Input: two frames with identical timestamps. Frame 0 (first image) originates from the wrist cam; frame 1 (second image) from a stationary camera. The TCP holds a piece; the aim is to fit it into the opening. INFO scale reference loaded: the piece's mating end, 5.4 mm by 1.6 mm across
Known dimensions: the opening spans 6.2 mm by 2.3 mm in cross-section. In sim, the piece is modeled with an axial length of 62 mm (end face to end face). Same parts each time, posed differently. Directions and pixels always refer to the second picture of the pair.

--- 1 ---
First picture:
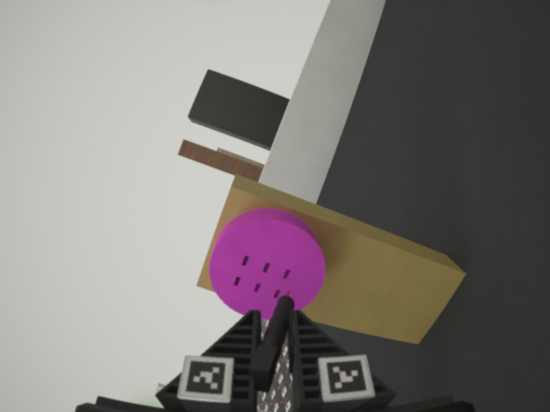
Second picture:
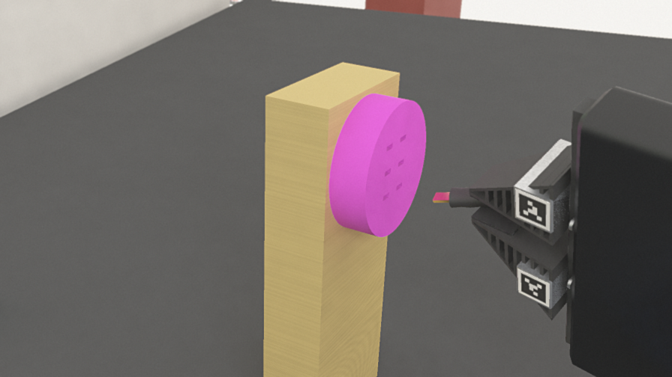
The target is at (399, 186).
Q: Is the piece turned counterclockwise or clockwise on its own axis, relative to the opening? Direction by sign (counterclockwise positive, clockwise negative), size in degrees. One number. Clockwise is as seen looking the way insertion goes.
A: 21

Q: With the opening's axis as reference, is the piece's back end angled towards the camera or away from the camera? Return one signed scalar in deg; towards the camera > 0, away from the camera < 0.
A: 7

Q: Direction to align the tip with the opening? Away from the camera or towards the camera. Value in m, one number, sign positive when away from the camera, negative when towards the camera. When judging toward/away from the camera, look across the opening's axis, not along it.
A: 0.0011

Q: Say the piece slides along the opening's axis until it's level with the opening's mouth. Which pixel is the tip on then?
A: (397, 188)

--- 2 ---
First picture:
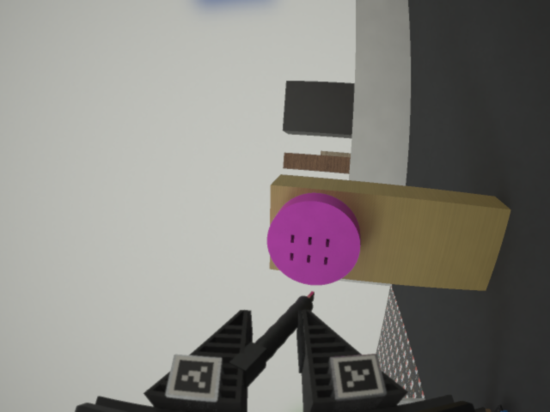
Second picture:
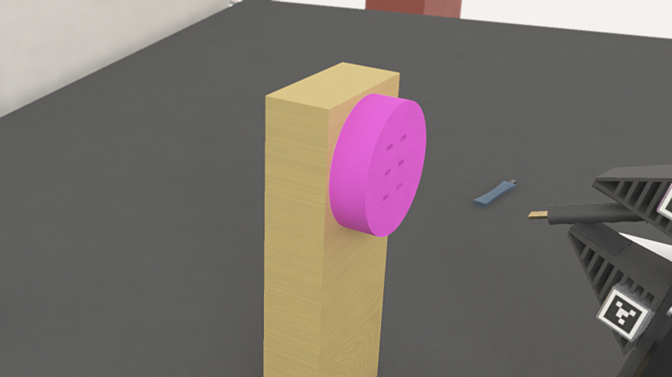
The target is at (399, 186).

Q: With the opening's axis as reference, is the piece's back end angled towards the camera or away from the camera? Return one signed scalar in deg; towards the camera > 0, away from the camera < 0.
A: 5

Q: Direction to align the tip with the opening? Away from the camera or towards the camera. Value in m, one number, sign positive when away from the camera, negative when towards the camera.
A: -0.0007

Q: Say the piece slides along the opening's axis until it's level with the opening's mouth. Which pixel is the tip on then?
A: (400, 183)

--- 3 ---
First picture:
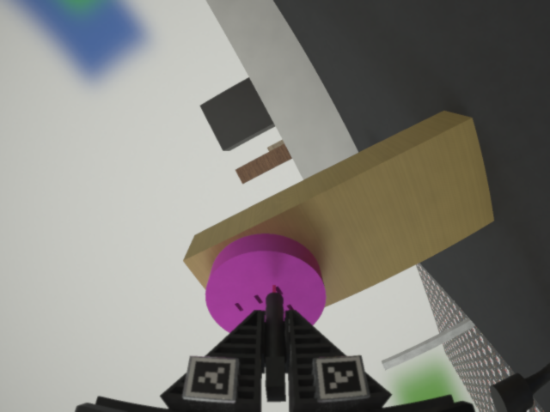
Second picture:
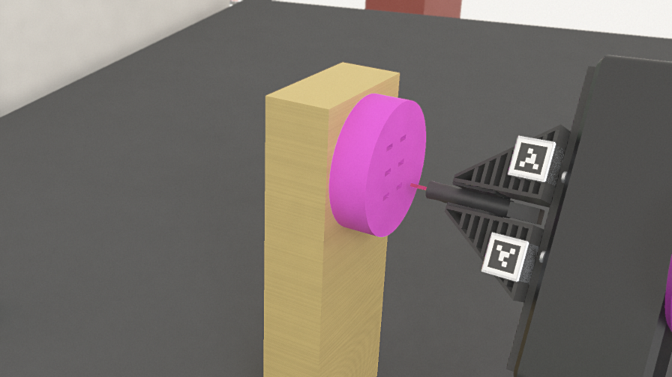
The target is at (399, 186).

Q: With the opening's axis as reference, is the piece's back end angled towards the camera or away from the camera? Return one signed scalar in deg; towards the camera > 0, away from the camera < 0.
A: 0

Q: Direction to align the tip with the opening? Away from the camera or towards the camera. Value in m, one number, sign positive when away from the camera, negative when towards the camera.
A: -0.0048

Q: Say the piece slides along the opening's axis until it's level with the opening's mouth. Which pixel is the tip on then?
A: (403, 183)
